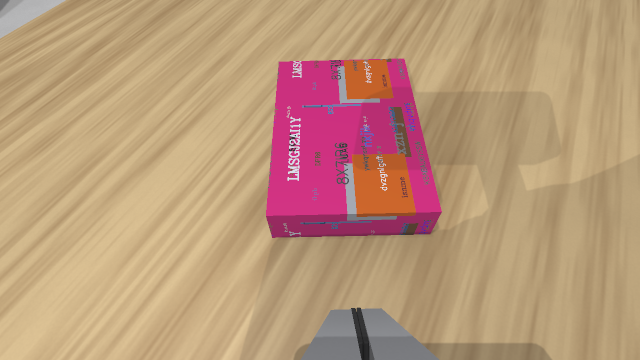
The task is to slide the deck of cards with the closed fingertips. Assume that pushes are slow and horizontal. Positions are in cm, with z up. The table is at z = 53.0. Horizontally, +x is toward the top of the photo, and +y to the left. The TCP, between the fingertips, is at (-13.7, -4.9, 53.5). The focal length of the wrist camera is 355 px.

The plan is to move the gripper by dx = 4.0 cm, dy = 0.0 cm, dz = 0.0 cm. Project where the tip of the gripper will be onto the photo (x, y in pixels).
(350, 208)

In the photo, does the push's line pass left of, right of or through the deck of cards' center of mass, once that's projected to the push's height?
Through it

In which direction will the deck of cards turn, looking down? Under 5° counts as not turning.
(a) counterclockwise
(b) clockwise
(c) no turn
c
